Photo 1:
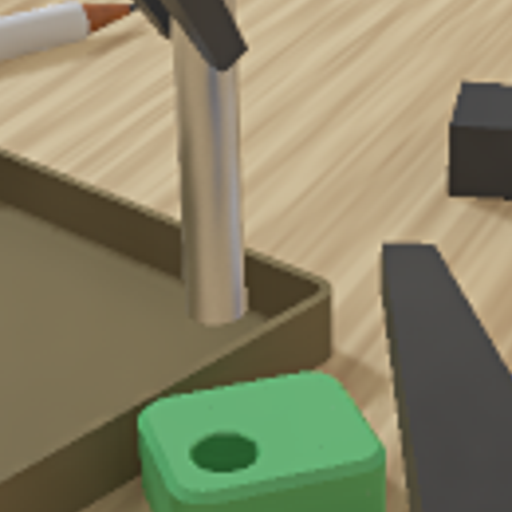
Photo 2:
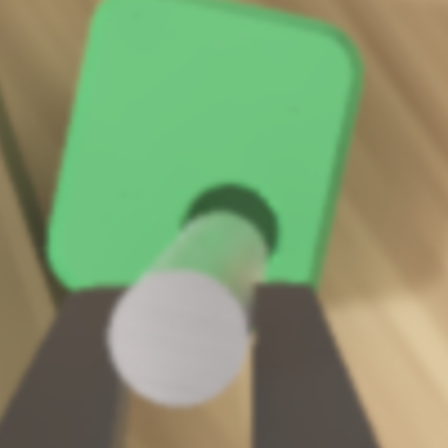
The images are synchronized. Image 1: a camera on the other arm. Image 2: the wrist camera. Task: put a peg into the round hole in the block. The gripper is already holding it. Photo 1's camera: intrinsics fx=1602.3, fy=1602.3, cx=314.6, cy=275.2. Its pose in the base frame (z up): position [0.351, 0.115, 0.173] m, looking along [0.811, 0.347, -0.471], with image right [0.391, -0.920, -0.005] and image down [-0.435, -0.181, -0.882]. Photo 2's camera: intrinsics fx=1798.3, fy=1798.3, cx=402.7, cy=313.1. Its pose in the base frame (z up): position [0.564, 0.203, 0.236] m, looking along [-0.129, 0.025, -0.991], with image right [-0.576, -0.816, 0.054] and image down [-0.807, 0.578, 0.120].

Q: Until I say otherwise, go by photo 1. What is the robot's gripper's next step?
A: It's lined up and straight, so push it straight in.
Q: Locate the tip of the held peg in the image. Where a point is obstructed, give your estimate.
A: (215, 309)
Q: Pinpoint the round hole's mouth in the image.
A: (224, 451)
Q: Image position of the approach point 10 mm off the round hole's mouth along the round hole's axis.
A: (222, 402)
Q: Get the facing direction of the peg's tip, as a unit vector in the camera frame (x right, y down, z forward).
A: [0.01, 0.88, 0.47]
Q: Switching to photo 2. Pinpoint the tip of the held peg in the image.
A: (220, 258)
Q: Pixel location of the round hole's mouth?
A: (231, 232)
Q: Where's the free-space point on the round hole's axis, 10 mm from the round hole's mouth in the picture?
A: (227, 239)
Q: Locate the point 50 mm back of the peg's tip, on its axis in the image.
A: (190, 316)
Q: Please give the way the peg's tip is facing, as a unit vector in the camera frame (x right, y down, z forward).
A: [-0.05, -0.12, 0.99]
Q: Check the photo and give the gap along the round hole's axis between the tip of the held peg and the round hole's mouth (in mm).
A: 28 mm
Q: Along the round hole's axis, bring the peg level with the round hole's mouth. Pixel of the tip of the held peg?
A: (231, 238)
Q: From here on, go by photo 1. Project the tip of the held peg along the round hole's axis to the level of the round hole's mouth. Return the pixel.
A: (221, 452)
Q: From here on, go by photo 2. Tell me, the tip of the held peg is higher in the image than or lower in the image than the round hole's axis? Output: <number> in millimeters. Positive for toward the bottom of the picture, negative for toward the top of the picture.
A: 1
